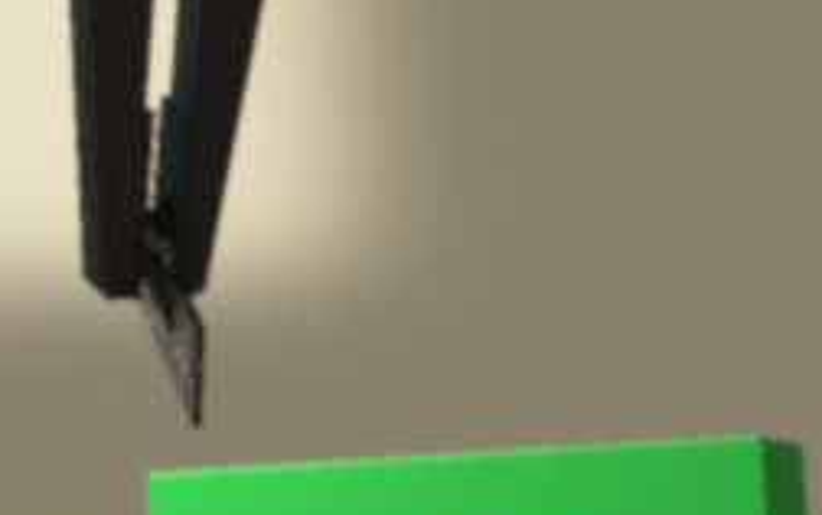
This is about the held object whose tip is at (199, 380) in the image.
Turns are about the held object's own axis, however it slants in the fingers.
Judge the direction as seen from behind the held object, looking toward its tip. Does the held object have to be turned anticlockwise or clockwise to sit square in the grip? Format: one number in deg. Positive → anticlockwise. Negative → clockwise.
+15
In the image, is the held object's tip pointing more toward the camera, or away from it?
toward
